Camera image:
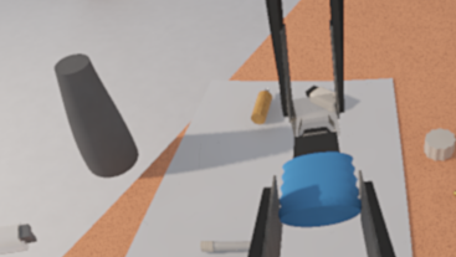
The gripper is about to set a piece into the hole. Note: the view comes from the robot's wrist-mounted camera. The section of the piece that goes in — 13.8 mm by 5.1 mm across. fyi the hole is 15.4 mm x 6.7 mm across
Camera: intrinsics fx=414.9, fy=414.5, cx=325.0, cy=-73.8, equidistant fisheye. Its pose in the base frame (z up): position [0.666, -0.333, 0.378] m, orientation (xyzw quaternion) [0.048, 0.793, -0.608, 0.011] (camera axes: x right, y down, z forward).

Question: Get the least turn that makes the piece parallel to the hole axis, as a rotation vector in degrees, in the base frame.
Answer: [0, 0, 0]
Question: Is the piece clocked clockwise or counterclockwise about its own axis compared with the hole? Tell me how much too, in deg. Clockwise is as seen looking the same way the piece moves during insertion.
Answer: clockwise, 2°
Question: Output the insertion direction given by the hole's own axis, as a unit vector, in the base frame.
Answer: [0.00, -0.96, -0.27]
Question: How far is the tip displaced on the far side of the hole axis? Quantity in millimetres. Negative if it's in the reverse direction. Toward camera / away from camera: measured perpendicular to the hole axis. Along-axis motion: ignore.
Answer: 0.7
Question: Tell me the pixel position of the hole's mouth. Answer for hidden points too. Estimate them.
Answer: (315, 128)
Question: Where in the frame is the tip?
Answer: (316, 132)
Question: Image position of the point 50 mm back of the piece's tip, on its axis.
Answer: (319, 207)
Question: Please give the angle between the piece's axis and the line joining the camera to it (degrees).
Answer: 28°
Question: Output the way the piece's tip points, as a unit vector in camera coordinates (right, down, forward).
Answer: [-0.04, 0.01, 1.00]
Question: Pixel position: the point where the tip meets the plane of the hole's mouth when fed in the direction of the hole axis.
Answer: (316, 130)
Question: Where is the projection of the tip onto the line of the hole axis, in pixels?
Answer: (316, 131)
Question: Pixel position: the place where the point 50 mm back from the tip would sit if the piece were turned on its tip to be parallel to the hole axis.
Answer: (319, 207)
